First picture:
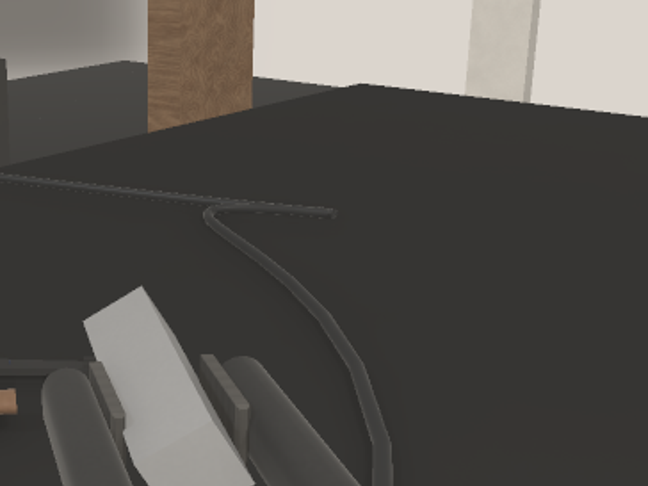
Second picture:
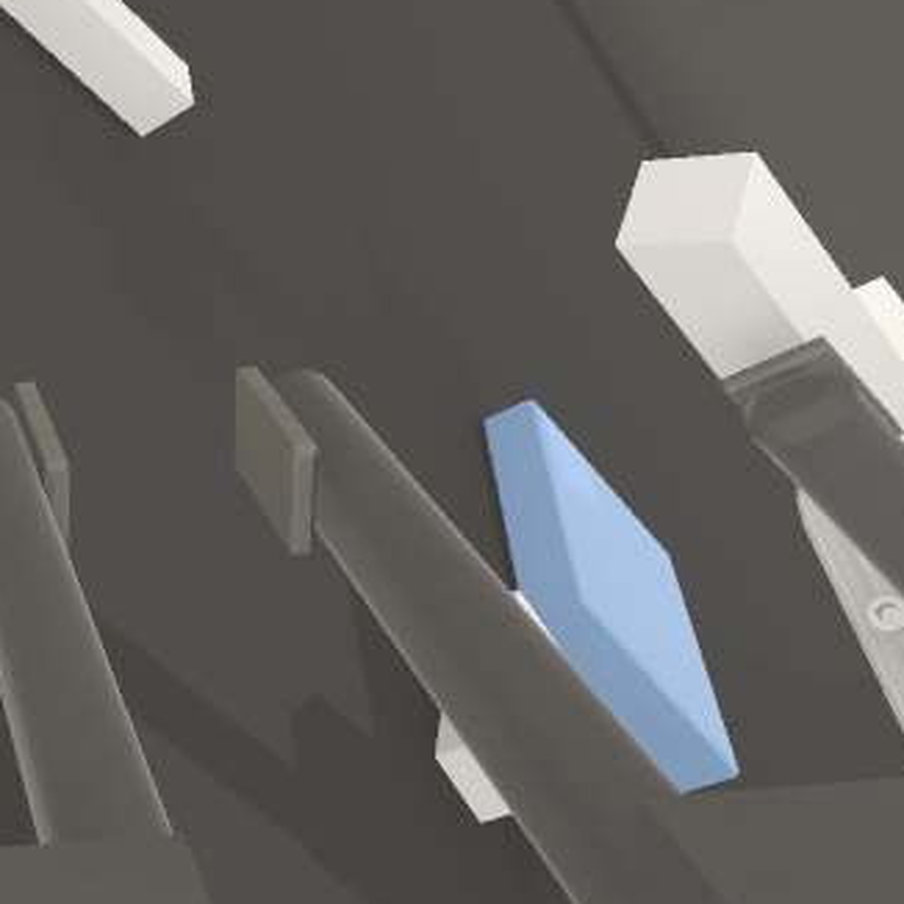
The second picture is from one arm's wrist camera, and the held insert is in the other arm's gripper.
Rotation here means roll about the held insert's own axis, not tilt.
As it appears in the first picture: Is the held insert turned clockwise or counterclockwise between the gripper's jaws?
counterclockwise

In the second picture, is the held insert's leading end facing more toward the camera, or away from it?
toward
